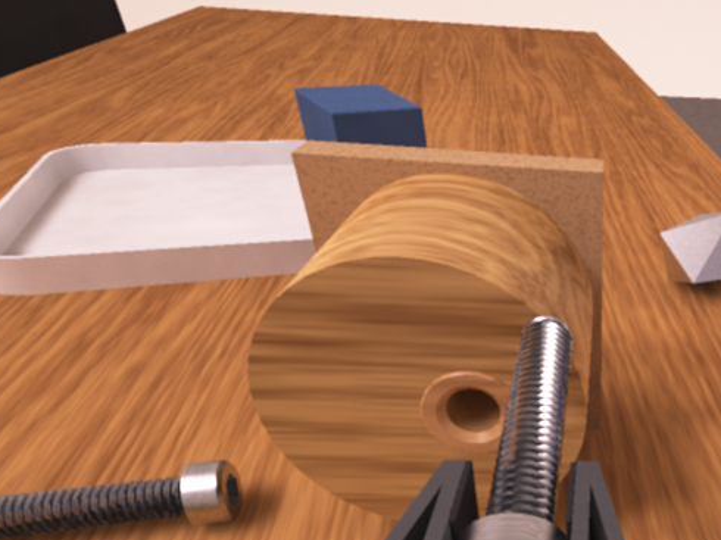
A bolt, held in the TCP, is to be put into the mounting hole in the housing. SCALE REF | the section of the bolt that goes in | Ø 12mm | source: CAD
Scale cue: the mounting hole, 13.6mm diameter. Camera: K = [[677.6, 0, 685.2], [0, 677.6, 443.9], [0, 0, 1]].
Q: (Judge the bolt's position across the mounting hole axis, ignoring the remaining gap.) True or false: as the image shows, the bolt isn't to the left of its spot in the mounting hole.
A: True

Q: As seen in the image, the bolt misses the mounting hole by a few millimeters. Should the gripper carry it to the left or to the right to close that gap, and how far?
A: To the left, 13 mm

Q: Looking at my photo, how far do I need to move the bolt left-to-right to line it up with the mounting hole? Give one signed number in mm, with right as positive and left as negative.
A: -13 mm

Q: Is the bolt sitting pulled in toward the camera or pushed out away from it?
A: Pulled in toward the camera, 28 mm.

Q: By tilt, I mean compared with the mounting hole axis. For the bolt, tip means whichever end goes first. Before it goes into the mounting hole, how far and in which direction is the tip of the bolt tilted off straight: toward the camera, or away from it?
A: 4.3° toward the camera
